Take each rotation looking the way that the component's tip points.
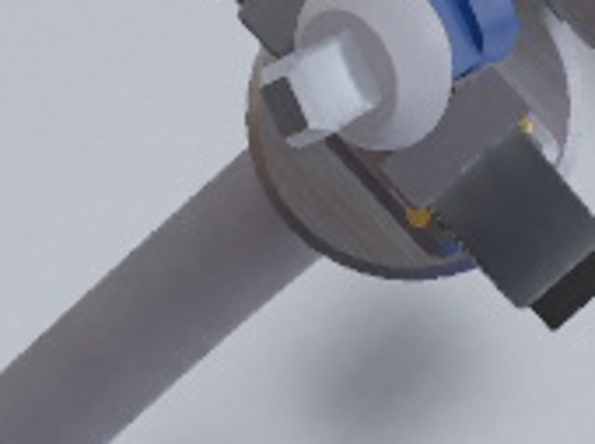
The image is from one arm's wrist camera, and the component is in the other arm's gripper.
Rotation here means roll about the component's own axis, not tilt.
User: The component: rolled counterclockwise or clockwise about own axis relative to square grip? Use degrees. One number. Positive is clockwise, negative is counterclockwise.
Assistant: -20
